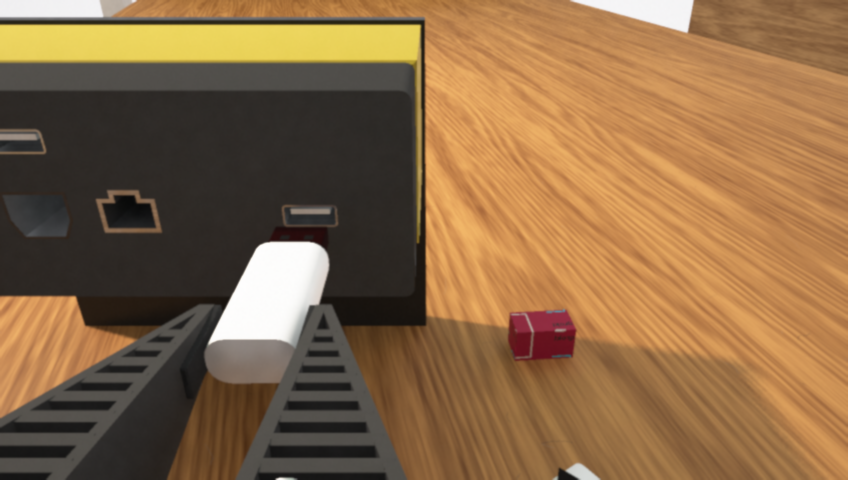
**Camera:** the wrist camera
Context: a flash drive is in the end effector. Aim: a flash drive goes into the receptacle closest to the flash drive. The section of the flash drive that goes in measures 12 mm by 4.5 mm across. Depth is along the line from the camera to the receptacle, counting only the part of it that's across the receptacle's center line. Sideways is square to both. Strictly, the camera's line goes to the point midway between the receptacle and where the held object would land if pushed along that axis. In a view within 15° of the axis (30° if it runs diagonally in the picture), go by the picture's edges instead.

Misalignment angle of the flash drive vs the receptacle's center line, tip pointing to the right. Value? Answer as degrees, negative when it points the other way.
0

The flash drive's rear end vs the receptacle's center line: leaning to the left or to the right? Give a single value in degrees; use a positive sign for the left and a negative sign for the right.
0

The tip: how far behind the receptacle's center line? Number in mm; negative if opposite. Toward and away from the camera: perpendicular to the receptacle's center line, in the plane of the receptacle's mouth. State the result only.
0.0

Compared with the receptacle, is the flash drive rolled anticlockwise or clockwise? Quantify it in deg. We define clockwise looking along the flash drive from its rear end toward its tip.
0 deg

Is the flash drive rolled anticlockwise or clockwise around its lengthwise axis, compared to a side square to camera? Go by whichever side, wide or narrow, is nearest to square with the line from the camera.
Anticlockwise

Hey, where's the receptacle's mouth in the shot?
(310,216)

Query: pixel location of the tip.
(302,234)

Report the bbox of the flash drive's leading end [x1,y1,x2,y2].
[275, 226, 329, 243]

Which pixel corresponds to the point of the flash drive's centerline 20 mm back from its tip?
(284,280)

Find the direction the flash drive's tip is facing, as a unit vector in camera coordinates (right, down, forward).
[-0.01, -0.47, 0.89]

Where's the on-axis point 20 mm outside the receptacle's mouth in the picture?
(293,255)

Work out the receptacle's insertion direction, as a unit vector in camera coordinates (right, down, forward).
[0.00, -0.47, 0.88]

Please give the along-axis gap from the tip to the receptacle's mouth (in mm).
10.1

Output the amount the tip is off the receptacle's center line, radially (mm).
0.0
